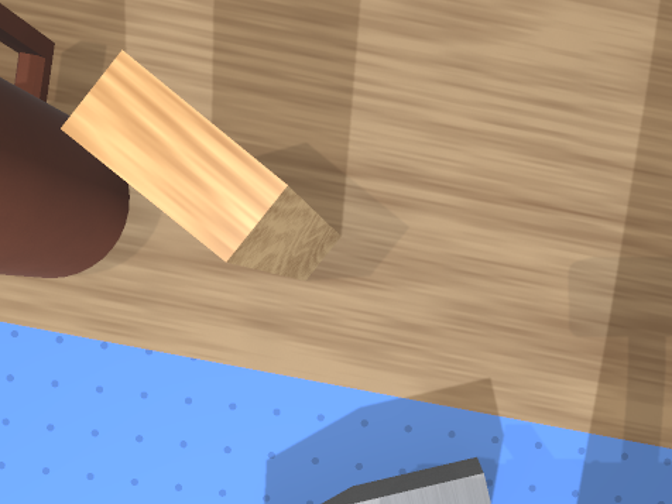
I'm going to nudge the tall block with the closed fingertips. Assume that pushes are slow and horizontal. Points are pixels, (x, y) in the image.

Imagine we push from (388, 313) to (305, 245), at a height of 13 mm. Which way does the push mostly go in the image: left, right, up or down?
left

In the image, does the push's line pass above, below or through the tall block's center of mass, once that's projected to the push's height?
Through it

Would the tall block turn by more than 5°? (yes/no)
no
